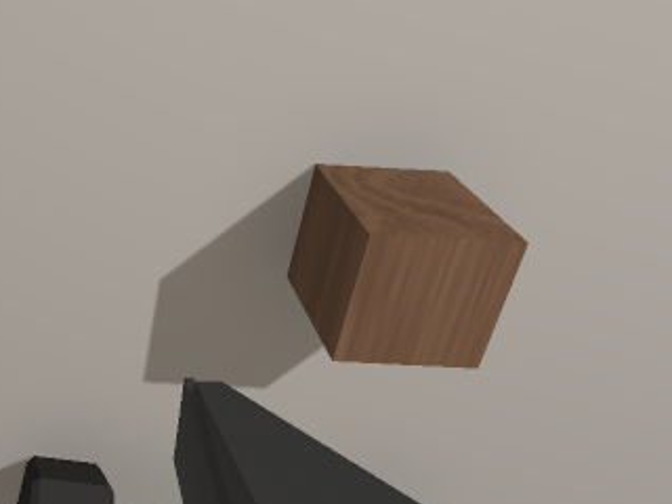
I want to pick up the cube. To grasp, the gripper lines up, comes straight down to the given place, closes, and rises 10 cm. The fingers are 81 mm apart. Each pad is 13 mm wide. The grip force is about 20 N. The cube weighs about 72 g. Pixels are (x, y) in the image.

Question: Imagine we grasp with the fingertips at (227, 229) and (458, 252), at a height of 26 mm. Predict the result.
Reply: A finger hits the cube on the way in.
